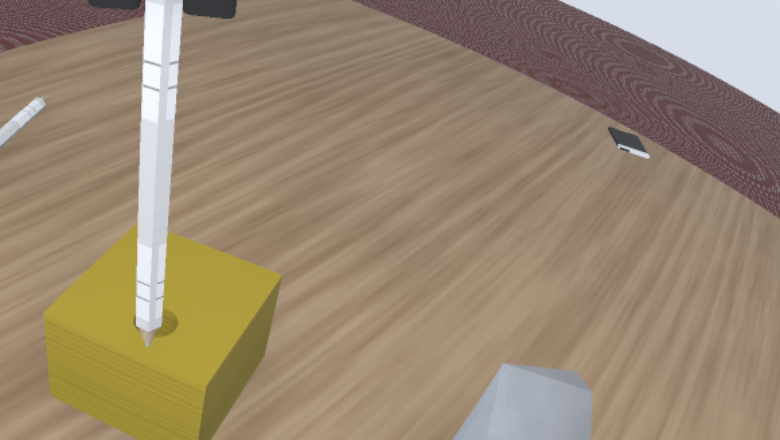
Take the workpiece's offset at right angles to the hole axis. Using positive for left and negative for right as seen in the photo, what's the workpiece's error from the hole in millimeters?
+1.8 mm

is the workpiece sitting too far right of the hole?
no

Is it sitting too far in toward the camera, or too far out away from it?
Too far in toward the camera

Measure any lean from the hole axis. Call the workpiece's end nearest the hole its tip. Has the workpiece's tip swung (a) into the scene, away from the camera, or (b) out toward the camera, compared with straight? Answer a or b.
a
